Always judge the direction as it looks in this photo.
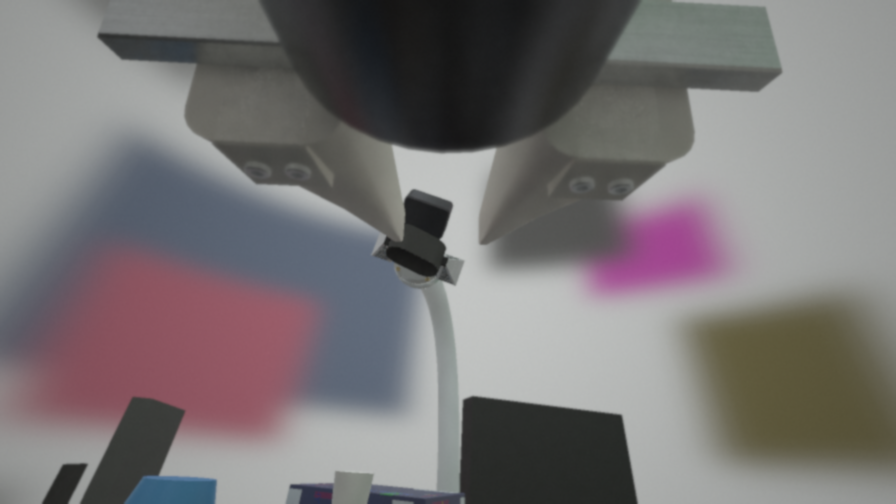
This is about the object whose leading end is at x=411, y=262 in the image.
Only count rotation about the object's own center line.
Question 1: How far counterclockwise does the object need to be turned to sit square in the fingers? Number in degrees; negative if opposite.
+13

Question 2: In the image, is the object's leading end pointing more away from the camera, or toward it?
toward

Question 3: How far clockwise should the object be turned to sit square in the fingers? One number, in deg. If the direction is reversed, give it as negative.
-13
